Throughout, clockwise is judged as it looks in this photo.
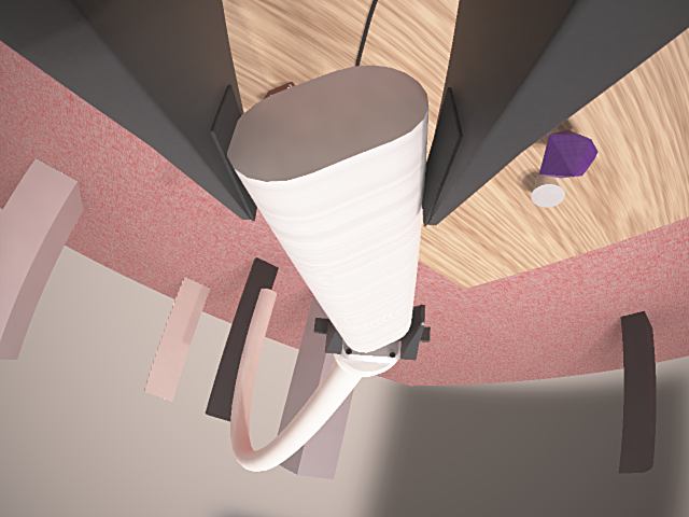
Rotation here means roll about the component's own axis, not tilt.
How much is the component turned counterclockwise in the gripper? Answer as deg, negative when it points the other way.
+25
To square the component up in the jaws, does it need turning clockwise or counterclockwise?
clockwise
